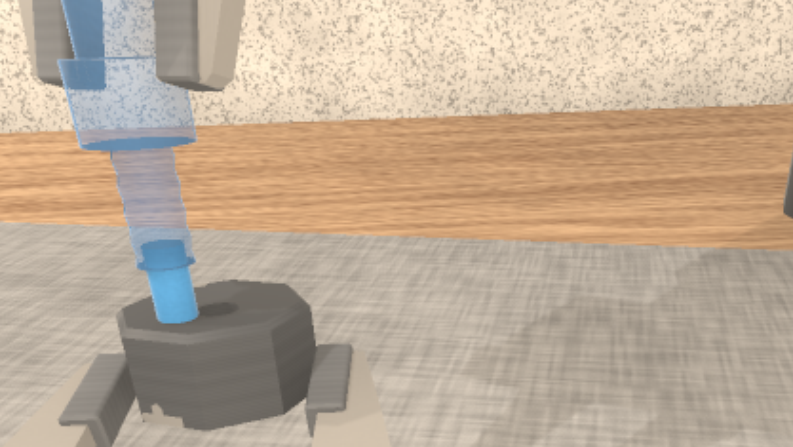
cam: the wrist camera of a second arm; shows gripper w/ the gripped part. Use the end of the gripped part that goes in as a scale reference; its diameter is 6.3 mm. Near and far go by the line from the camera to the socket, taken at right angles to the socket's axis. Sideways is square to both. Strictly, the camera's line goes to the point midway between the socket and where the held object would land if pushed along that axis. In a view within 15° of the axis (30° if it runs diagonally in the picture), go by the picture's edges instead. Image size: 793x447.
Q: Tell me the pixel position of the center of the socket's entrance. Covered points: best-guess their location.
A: (217, 309)
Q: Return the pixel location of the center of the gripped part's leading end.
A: (178, 317)
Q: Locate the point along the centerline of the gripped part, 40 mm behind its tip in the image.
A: (116, 36)
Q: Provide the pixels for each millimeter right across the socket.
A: 6.3
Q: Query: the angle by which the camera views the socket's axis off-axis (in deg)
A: 73°
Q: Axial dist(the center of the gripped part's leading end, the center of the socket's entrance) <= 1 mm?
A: yes
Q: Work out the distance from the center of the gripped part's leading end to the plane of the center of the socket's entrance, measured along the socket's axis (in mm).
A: 0 mm
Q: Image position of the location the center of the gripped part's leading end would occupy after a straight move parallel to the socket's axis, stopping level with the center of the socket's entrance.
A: (178, 318)
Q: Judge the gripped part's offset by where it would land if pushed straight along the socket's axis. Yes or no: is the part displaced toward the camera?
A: Yes
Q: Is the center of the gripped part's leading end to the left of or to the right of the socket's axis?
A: left
